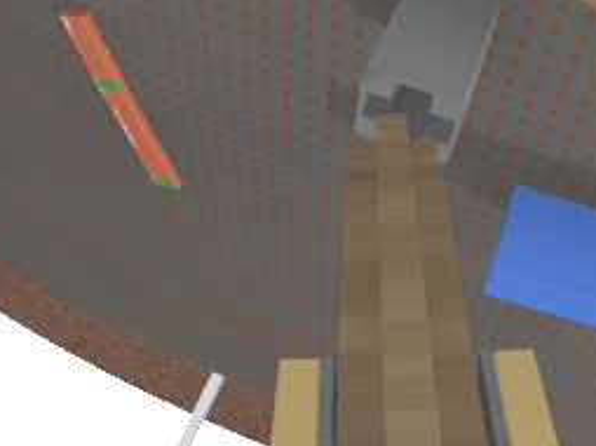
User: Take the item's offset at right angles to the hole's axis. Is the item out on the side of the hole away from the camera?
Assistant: No
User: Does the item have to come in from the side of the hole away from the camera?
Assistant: No
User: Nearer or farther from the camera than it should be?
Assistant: nearer
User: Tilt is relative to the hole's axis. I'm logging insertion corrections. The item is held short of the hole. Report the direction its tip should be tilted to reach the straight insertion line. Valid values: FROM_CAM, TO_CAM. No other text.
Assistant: TO_CAM
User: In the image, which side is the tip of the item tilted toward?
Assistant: Left
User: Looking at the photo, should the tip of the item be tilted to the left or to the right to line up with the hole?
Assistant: To the right.
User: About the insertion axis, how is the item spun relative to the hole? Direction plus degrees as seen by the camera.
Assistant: CCW 11.9°
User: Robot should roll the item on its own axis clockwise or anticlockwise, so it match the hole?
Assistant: clockwise
